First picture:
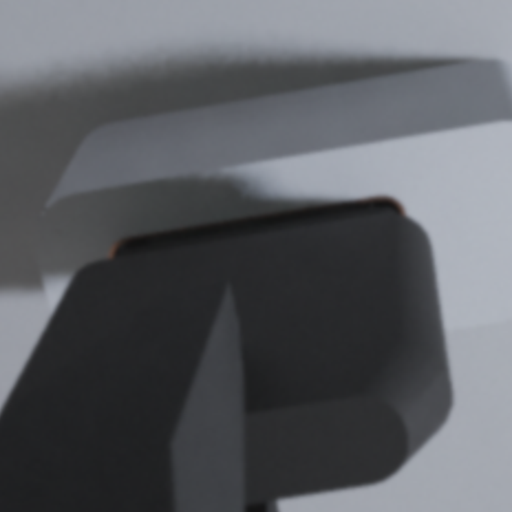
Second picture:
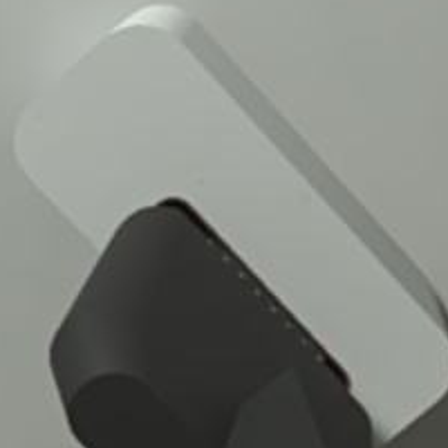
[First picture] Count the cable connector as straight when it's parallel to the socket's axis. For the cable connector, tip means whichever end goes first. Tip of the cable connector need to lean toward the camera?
Yes
